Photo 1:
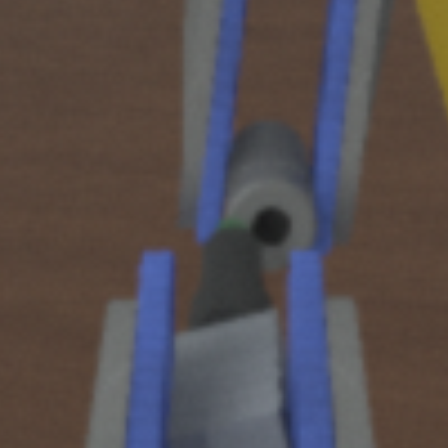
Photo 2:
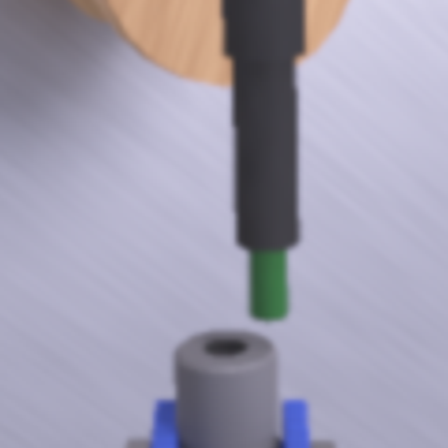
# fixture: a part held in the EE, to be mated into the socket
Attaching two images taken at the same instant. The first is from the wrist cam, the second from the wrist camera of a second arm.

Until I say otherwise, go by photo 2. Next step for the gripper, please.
Move the part 3.9 mm left. Then guide it straight in.
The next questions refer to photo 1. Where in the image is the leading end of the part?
(232, 235)
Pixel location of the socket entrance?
(271, 226)
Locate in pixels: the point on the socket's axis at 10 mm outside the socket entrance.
(273, 256)
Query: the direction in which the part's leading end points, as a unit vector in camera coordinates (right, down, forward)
[-0.06, -0.04, 1.00]
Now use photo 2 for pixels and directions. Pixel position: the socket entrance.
(225, 347)
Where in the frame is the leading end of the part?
(268, 314)
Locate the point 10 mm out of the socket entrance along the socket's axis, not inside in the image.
(222, 238)
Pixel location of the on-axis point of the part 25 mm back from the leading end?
(263, 36)
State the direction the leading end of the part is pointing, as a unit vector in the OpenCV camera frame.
[0.01, 0.98, 0.18]
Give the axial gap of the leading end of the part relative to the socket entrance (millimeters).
2.8 mm
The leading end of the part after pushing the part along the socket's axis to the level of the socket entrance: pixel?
(269, 344)
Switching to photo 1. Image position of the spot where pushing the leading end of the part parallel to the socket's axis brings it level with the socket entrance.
(232, 227)
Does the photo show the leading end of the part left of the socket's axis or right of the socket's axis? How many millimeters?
Left, 3.9 mm
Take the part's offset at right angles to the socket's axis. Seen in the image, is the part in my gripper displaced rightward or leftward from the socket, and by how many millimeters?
Leftward, 3.9 mm
